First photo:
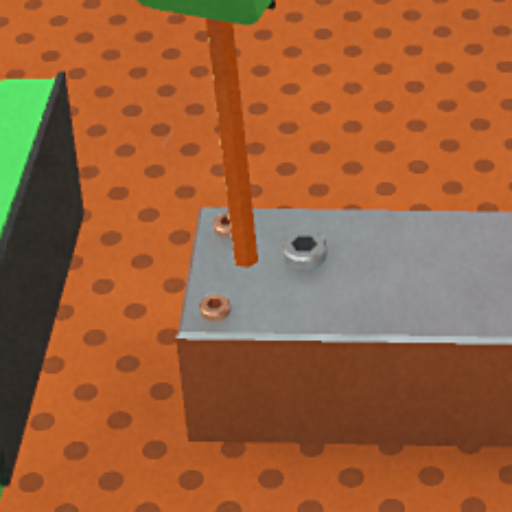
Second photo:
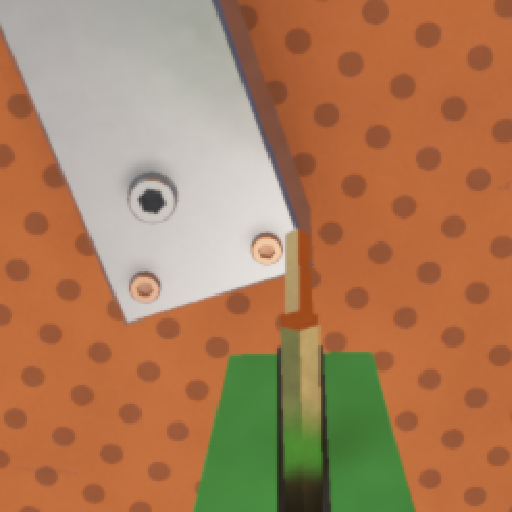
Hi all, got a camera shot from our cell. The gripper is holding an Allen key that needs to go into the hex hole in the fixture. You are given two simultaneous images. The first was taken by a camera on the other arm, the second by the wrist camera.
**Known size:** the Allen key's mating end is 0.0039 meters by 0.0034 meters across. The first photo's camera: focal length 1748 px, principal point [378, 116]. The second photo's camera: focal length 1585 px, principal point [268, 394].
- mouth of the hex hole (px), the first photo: [304, 243]
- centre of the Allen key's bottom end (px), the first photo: [246, 260]
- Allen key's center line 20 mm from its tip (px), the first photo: [234, 152]
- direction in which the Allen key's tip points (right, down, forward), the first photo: [0.04, 0.79, 0.61]
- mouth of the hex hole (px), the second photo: [152, 201]
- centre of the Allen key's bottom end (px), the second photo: [297, 240]
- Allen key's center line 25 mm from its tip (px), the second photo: [299, 326]
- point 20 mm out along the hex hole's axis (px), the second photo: [141, 257]
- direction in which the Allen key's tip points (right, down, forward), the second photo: [0.01, -0.50, 0.87]
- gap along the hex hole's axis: 14.5 mm
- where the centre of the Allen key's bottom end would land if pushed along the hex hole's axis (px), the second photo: [296, 200]
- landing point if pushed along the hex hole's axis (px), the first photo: [251, 331]
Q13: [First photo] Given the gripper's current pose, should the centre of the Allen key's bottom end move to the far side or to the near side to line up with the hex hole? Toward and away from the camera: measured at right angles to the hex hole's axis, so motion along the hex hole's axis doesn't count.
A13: far side
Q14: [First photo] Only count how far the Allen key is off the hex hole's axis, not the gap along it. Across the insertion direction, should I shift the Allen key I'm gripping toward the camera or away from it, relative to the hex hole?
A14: I should shift it away from the camera.
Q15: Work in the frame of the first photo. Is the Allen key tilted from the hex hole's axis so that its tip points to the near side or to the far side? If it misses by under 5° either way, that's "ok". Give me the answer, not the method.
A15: ok
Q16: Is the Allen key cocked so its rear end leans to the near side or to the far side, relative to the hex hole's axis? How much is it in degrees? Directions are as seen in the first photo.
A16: 1° to the far side
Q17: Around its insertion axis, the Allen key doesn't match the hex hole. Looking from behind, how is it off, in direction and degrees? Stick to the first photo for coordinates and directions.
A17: Clockwise by 17°
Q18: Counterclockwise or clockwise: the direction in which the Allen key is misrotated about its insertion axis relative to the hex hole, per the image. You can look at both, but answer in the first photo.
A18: clockwise
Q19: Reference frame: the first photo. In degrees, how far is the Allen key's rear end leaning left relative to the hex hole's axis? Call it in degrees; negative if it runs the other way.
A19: 1
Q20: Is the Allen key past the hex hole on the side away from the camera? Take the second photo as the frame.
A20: No
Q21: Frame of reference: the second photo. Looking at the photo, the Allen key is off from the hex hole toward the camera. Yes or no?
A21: Yes
